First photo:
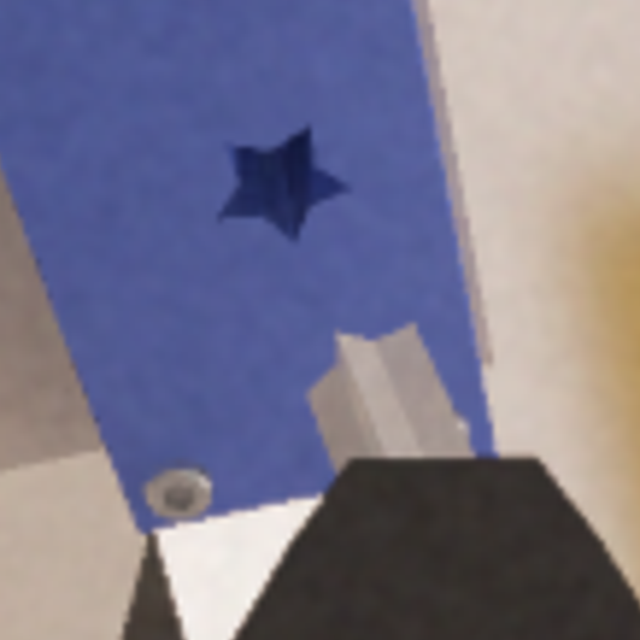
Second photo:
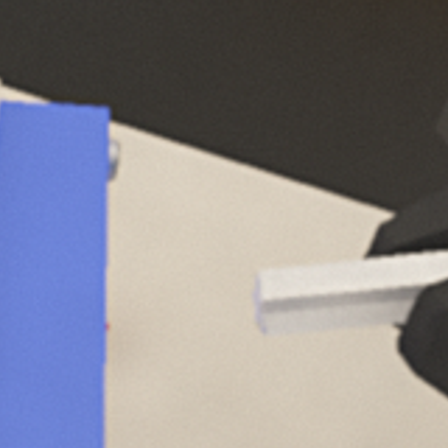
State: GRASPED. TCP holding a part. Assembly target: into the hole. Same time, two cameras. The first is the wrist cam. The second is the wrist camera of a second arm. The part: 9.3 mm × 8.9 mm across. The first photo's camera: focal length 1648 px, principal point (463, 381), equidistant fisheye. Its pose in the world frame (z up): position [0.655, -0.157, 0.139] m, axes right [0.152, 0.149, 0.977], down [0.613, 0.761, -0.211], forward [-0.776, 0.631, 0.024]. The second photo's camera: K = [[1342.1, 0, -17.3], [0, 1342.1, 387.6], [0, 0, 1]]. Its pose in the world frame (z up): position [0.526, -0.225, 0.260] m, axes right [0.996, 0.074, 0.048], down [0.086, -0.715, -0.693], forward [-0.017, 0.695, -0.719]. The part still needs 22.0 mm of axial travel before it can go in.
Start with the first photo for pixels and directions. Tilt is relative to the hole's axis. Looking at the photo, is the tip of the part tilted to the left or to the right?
To the left.
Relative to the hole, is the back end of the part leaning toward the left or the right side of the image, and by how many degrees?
Toward the right side, 9 degrees
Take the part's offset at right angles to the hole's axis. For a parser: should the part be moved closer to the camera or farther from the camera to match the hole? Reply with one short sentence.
It should be moved closer to the camera.
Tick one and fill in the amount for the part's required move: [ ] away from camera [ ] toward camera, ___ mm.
Toward camera, 2.9 mm
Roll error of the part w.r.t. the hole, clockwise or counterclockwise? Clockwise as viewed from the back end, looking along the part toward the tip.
clockwise
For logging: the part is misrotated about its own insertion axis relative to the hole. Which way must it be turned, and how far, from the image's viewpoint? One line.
counterclockwise 16 degrees
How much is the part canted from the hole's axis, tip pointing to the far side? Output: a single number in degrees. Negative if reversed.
-6
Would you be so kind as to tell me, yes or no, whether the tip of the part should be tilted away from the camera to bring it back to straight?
Yes
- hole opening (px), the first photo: (279, 184)
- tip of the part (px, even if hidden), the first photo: (367, 365)
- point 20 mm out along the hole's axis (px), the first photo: (296, 327)
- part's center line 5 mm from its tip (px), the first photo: (387, 411)
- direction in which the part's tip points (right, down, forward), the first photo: [-0.31, -0.65, 0.69]
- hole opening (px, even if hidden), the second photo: (96, 331)
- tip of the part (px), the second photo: (257, 305)
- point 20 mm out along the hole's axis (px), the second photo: (238, 343)
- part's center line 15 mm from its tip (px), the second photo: (365, 294)
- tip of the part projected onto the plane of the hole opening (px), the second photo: (100, 292)
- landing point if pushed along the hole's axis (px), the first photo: (340, 205)
